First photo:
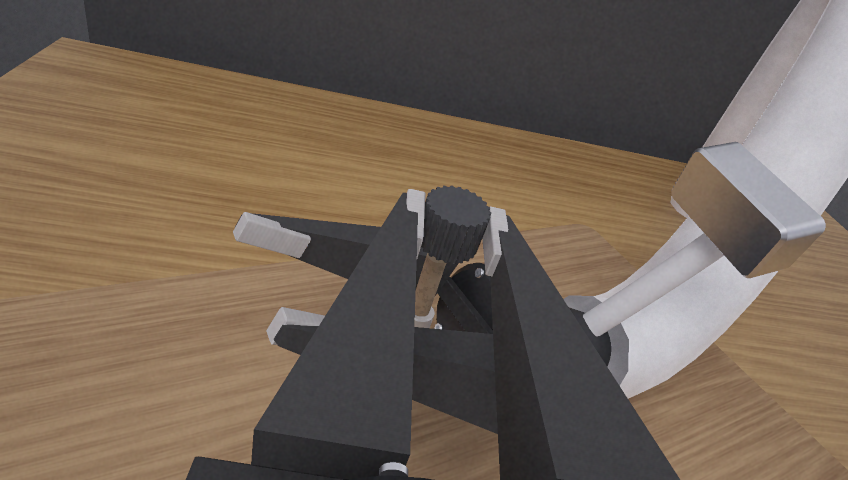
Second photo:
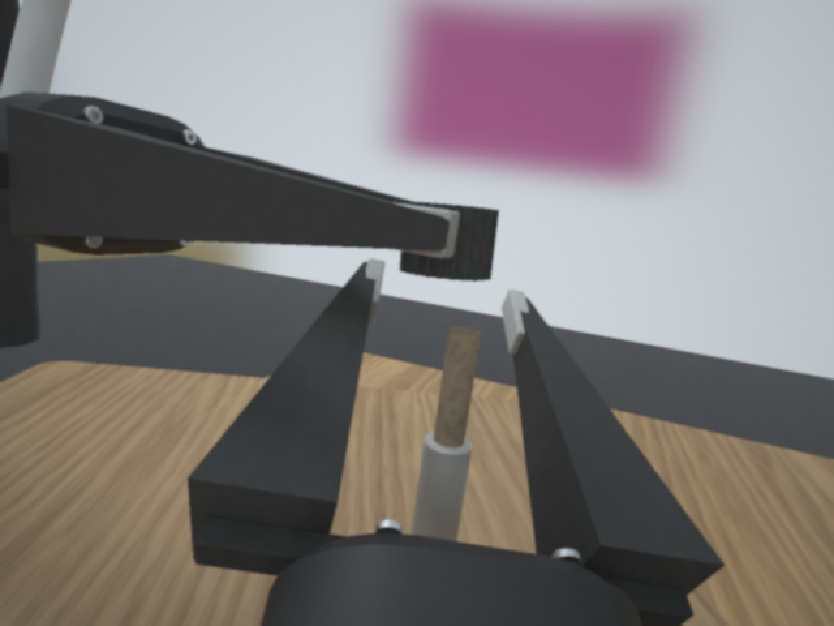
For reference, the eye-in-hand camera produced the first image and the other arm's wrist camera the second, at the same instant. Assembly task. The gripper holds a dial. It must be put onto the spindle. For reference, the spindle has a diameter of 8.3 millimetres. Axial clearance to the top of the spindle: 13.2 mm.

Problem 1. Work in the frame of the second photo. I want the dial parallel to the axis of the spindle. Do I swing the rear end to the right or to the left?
Right
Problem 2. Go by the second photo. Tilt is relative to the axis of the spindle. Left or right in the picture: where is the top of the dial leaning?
Left
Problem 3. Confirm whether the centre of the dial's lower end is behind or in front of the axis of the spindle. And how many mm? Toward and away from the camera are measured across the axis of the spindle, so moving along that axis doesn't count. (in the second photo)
Behind, 2 mm
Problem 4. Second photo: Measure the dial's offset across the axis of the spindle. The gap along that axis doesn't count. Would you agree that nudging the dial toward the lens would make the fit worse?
No
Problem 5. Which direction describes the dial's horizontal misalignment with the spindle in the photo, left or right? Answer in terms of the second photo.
Left
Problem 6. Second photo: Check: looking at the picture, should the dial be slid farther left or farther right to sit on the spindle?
Farther right
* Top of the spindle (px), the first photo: (437, 256)
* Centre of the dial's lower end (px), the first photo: (446, 241)
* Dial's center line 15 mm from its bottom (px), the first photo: (457, 209)
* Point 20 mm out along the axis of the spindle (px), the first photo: (450, 215)
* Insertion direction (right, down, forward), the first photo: [-0.23, 0.77, 0.59]
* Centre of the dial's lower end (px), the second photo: (444, 274)
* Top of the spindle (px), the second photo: (465, 330)
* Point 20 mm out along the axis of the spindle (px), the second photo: (477, 251)
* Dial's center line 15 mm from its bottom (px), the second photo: (451, 213)
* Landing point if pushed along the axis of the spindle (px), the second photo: (437, 324)
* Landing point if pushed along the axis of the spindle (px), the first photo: (437, 268)
